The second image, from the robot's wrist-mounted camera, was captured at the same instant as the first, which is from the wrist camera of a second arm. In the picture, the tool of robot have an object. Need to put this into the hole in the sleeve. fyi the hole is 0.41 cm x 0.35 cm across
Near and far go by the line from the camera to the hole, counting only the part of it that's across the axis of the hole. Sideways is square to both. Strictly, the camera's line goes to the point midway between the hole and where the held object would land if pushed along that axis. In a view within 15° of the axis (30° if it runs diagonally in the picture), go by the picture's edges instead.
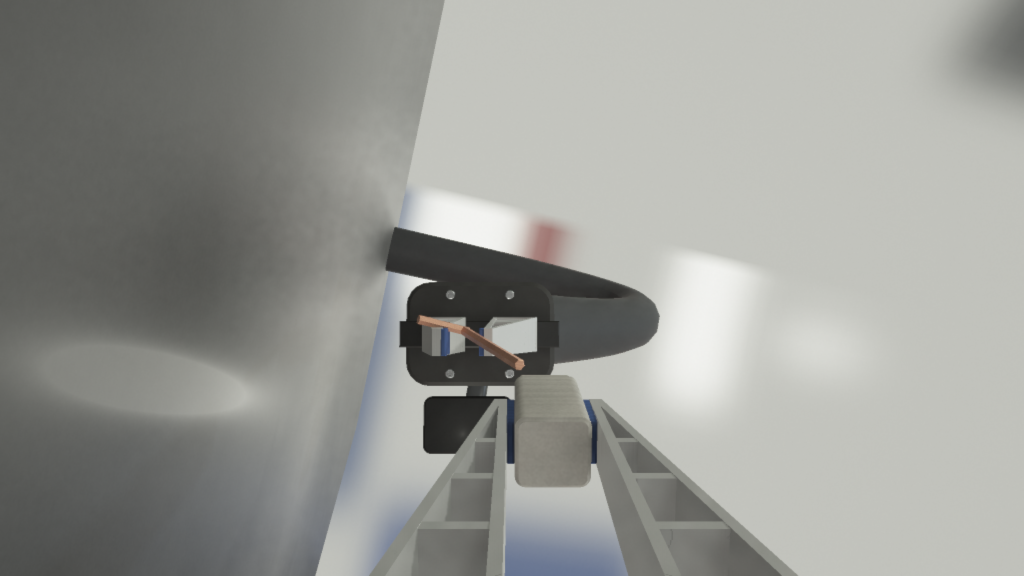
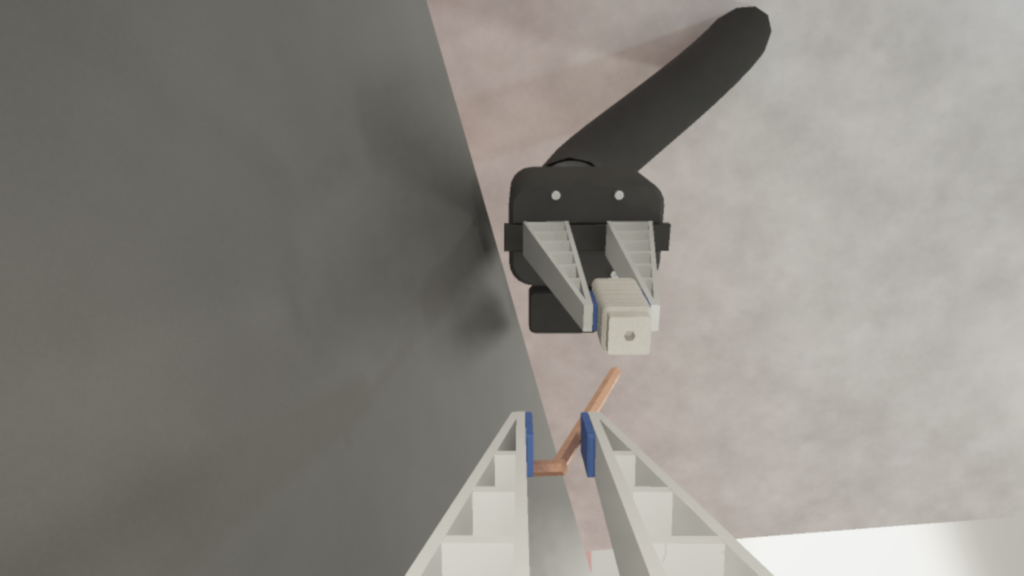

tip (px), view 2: [615, 371]
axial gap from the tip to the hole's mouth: 1.59 cm
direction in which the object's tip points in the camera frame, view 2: [0.40, -0.30, 0.87]
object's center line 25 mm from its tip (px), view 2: [592, 409]
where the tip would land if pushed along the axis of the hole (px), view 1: [520, 380]
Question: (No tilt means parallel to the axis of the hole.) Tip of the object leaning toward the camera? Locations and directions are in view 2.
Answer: No
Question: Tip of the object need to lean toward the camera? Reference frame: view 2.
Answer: Yes
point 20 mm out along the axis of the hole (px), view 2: [641, 362]
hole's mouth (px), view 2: [629, 336]
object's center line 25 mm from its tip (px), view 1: [490, 346]
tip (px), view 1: [519, 364]
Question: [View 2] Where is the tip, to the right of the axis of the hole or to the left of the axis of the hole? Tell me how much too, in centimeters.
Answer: 0.82 cm left
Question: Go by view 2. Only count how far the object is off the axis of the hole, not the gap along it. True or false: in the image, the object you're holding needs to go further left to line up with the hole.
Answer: False
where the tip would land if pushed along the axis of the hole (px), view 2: [608, 350]
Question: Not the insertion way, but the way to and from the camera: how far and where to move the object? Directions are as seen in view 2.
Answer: 2.2 mm closer to the camera
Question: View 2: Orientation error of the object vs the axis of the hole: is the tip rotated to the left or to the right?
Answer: right
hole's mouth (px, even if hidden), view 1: [544, 397]
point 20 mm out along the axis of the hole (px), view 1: [540, 376]
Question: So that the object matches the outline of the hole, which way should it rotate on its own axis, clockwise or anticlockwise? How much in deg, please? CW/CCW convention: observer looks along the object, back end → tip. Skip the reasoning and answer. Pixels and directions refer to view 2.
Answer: 18 degrees clockwise
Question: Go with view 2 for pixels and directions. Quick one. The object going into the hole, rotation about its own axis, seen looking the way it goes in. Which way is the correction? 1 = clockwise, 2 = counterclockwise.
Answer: 1
